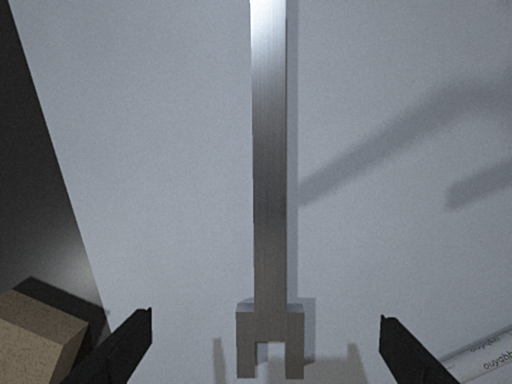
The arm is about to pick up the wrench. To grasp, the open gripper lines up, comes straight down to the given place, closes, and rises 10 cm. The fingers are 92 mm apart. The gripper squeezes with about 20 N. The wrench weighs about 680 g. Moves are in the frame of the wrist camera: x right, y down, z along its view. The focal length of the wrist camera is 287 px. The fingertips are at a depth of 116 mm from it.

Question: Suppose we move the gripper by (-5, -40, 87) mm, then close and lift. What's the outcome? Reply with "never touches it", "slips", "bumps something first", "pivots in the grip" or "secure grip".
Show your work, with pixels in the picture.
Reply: Open fingertips: (189, 212) and (319, 215)
Their height above the table: 6 mm
Way in: clear.
The fingers overlap it by 7 mm from their tips.
Width at the pads: 22 mm
Once gripped, the pads press on it head-on.
Weight: about 680 g
Center of mass: (269, 213), 1 mm horizontally from the middle of where it's gripped
The pads can hold that.
Answer: secure grip
